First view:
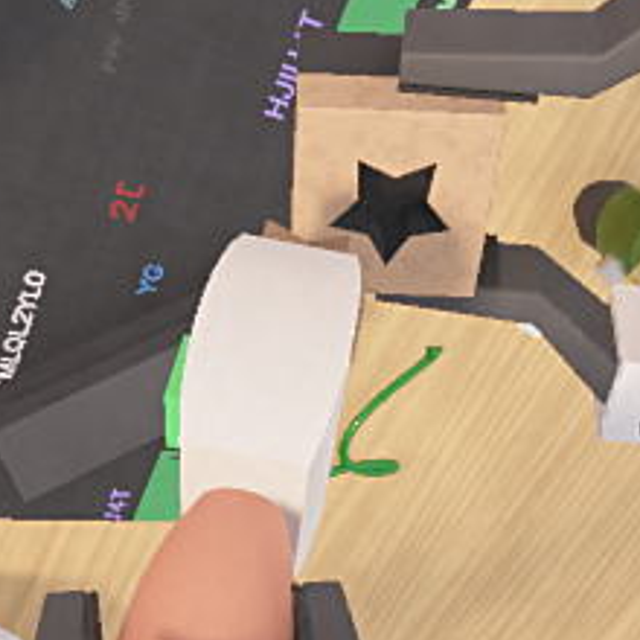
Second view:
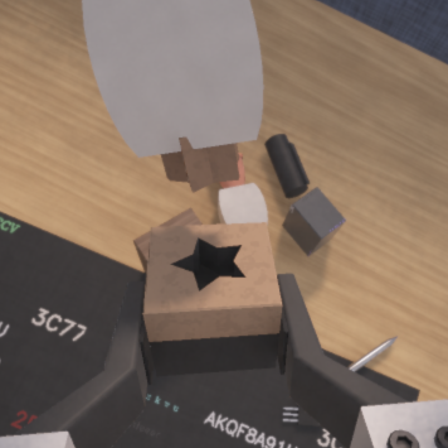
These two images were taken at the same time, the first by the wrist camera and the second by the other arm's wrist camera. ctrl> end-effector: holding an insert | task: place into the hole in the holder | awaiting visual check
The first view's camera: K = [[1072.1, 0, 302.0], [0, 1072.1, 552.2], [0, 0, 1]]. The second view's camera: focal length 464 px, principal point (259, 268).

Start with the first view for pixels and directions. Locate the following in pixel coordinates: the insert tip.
(304, 269)
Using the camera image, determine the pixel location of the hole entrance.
(391, 210)
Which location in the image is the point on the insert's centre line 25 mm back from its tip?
(267, 411)
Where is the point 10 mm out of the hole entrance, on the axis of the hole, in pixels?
(395, 250)
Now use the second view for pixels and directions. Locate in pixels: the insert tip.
(207, 175)
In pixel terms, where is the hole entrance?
(211, 262)
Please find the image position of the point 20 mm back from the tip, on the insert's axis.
(187, 83)
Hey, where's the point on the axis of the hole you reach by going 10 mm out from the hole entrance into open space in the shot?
(209, 228)
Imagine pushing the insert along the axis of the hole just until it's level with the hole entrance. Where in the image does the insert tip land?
(210, 227)
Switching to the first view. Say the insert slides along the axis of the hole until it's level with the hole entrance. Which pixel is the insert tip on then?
(304, 205)
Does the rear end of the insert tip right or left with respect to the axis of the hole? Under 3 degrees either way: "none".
left
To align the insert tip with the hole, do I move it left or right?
right
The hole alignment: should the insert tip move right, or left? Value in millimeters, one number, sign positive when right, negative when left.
12
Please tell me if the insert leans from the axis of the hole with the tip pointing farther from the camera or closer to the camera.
closer
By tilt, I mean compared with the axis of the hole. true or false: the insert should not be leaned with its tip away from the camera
false
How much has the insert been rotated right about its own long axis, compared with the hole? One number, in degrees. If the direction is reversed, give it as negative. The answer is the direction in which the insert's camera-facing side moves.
3
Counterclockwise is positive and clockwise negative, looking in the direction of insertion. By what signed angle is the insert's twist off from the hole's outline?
-3°
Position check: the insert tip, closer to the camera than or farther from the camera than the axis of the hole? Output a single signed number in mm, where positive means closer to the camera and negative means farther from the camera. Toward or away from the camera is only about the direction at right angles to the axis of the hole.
2
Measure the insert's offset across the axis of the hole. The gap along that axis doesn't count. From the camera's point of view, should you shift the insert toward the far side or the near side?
The far side
